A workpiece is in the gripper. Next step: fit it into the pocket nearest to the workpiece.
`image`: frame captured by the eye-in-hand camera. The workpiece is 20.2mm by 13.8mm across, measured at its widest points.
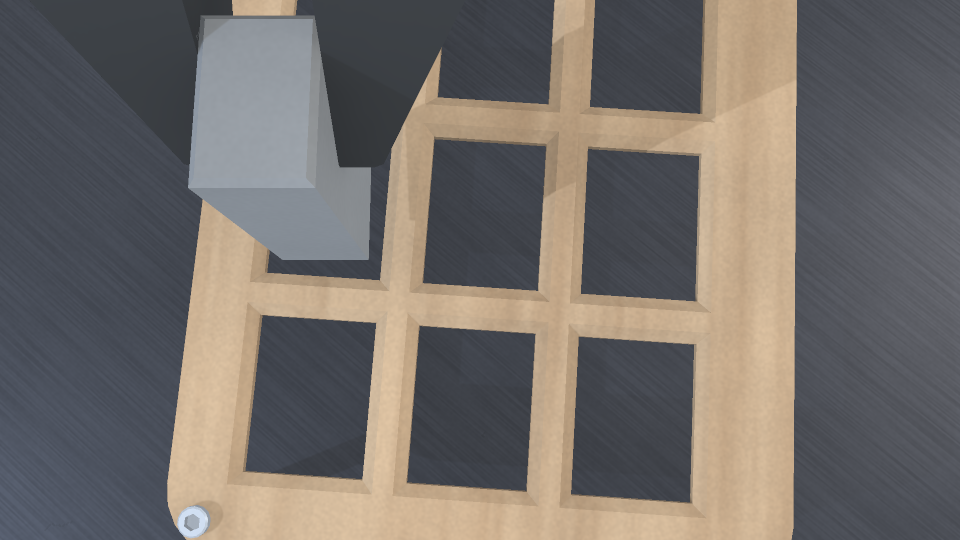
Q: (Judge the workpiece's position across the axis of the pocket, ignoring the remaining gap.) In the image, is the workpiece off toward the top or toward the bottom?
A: Bottom
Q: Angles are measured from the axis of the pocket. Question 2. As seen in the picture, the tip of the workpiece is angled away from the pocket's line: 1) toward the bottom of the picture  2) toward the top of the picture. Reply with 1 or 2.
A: 1
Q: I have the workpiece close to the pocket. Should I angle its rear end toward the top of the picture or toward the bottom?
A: Bottom
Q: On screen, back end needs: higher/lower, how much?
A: Lower, 2°
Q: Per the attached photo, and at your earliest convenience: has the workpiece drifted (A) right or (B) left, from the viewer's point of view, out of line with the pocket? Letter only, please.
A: A
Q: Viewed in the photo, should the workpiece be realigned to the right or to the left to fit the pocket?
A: Left
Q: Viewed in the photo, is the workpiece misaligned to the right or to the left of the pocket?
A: Right
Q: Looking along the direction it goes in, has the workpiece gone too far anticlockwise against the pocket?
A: Yes
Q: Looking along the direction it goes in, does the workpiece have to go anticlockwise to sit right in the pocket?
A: No
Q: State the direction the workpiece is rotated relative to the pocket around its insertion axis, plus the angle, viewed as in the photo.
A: counterclockwise, 4°
